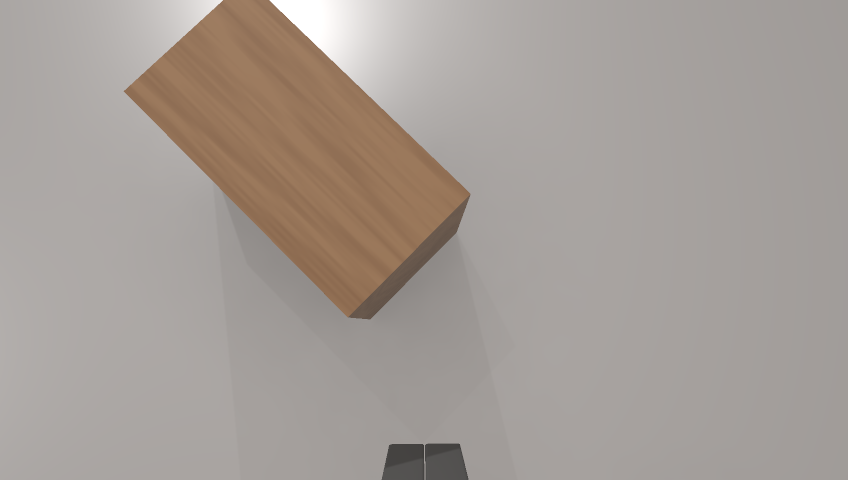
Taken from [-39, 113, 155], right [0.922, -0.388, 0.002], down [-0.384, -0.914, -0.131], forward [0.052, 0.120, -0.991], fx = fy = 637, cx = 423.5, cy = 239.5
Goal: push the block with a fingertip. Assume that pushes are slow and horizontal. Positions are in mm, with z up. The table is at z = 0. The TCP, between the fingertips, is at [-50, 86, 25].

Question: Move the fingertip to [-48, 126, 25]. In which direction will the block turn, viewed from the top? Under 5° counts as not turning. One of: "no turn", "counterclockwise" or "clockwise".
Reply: no turn
